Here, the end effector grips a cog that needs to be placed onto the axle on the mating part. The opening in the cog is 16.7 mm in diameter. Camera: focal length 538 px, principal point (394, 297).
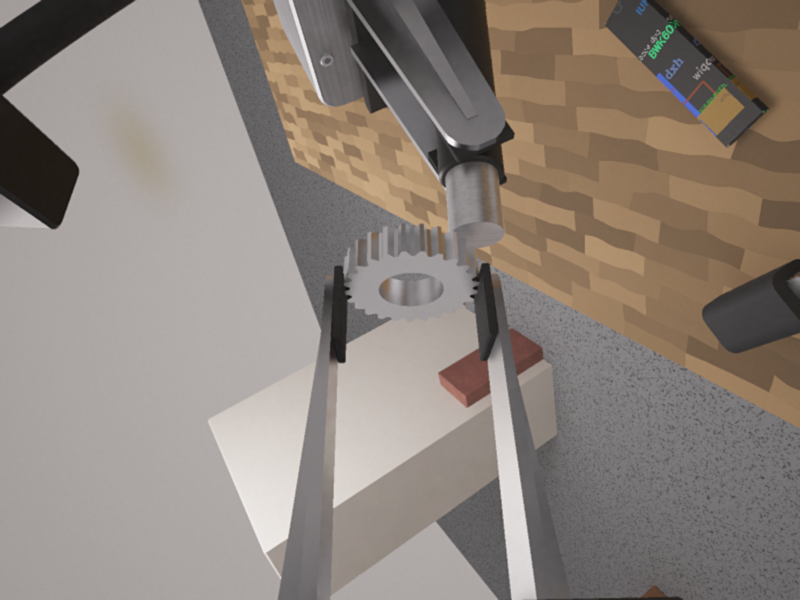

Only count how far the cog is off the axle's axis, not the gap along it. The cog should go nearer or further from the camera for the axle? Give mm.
Nearer, 4.6 mm.
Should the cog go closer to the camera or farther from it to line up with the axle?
Closer
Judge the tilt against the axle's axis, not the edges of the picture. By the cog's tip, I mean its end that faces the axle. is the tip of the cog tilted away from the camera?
yes
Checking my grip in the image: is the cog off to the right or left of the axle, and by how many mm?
Left, 17.4 mm
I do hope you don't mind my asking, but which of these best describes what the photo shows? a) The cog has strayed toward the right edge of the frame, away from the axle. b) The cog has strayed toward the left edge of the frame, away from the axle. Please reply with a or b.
b
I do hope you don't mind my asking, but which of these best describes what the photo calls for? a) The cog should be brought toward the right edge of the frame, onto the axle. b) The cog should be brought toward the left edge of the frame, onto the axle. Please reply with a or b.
a
